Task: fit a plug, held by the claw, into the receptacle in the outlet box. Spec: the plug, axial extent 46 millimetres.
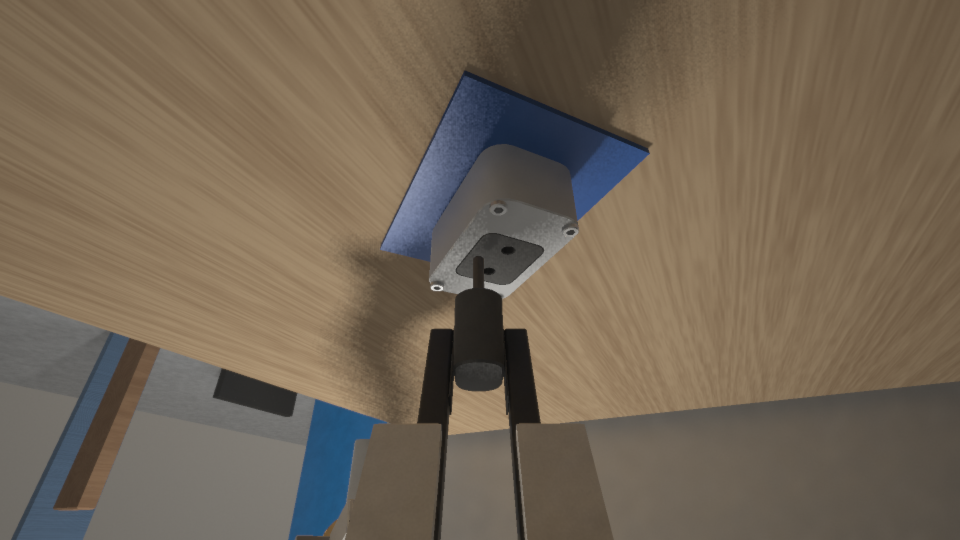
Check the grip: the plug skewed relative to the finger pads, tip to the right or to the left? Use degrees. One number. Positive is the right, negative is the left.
0
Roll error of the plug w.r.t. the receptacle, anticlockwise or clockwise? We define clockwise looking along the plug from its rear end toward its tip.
anticlockwise
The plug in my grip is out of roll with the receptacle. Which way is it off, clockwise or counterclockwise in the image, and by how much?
Counterclockwise, by 25°.
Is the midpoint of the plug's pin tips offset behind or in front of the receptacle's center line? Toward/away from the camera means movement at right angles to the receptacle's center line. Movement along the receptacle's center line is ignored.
in front
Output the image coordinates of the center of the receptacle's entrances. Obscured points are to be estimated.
[498, 261]
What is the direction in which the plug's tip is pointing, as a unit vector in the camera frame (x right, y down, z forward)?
[0.00, -0.85, 0.52]
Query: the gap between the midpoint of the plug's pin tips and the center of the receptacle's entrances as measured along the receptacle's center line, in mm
11.1
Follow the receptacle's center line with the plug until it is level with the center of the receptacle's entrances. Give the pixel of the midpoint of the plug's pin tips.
[478, 248]
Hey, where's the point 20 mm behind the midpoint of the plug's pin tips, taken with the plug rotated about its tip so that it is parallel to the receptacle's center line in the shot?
[478, 313]
